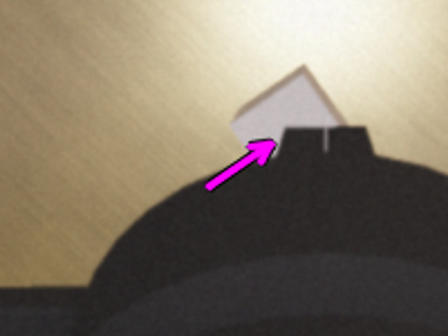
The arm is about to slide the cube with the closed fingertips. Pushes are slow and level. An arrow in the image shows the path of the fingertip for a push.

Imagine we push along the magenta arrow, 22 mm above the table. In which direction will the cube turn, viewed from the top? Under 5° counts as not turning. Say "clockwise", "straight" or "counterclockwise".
straight
